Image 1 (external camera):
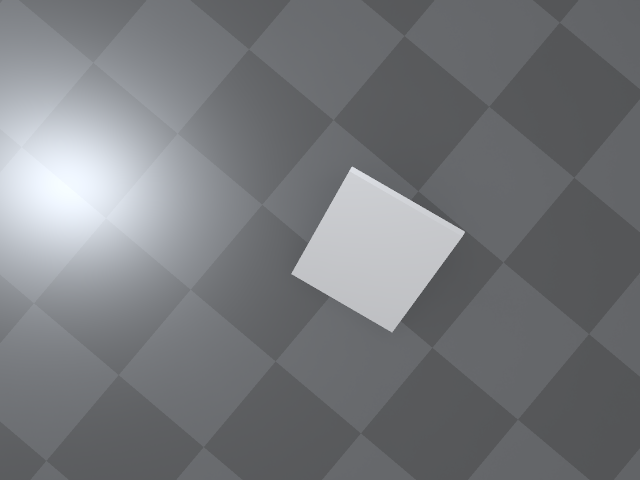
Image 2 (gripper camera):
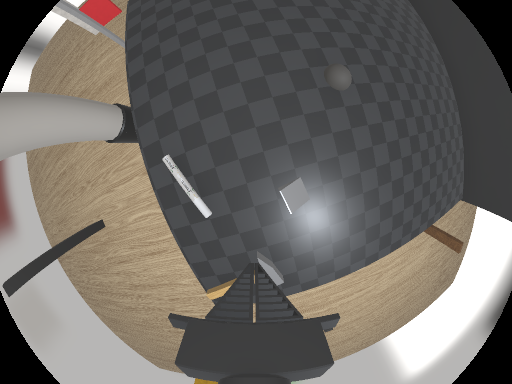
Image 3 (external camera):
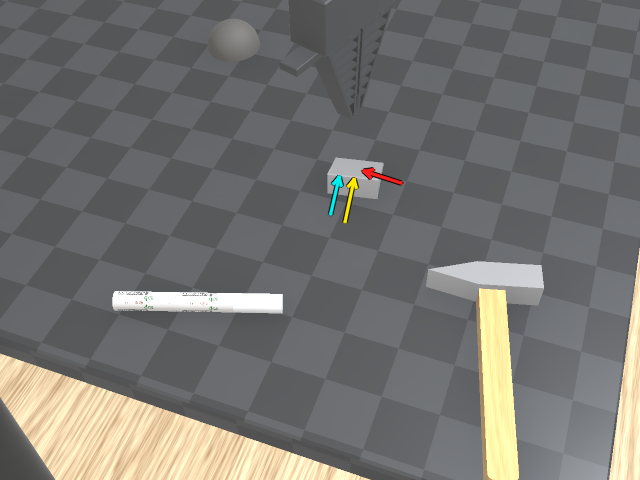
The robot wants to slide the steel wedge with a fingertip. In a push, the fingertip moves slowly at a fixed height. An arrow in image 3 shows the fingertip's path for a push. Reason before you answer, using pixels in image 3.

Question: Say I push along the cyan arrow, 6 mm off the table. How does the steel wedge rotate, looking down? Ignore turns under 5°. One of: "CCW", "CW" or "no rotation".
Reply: Center of mass: (355, 177)
Path: (330, 214) to (339, 177)
Looking along the push, its line passes 15 mm left of the center of mass.
Pushing on the left turns it clockwise.
Answer: CW
